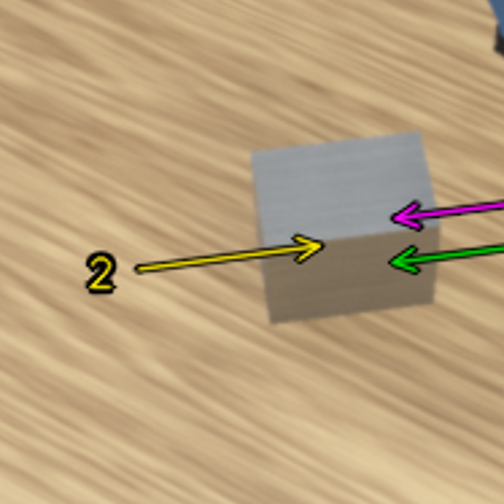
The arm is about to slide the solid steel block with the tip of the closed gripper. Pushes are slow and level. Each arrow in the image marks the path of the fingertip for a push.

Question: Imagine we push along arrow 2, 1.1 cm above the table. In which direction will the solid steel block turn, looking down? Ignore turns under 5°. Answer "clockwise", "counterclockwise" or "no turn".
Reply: no turn
